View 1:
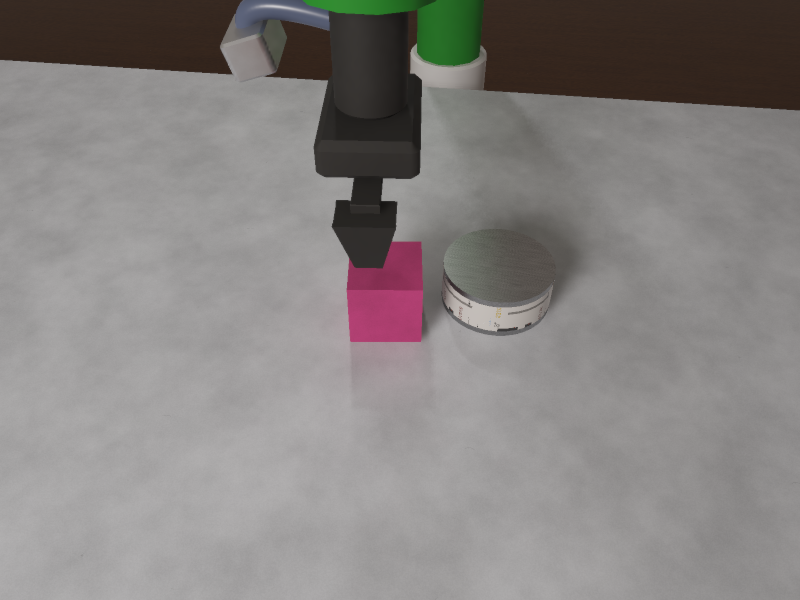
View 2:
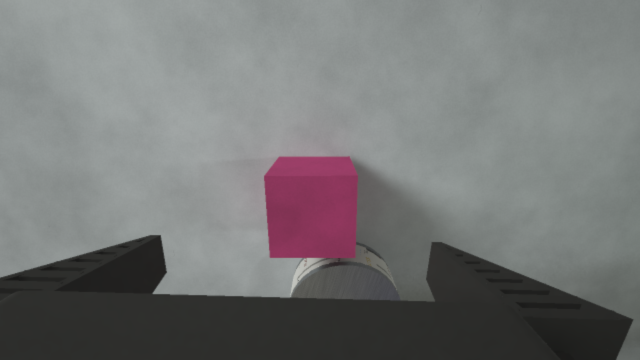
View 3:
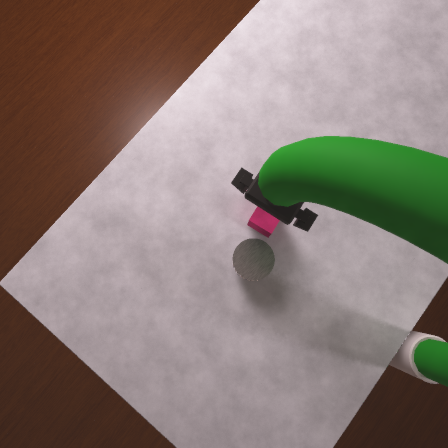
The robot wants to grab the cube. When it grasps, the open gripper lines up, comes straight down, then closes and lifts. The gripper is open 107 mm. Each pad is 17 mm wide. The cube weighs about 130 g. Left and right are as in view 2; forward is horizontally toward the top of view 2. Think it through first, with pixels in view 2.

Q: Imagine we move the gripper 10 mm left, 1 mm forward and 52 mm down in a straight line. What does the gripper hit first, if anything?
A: Path of the gripper's tip: (295, 257) to (287, 205)
Height above the table: 105 mm to 53 mm
Nothing is in the way.
Answer: Nothing
